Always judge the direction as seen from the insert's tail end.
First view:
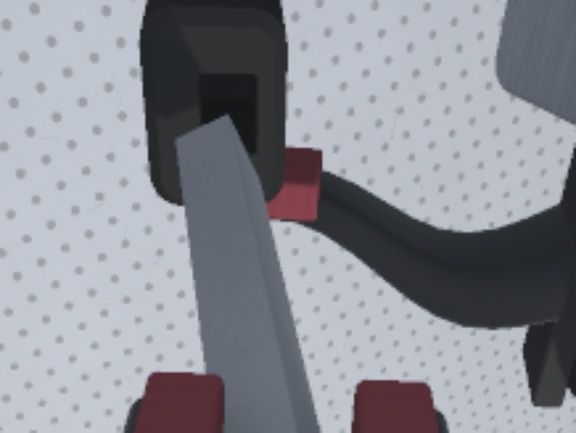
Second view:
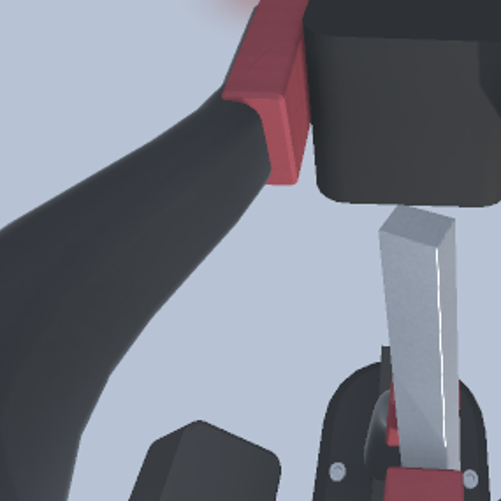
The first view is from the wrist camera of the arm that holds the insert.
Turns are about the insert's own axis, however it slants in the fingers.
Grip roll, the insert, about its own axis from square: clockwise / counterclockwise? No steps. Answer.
counterclockwise
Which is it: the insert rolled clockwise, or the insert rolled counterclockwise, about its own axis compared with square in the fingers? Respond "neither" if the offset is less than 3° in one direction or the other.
counterclockwise
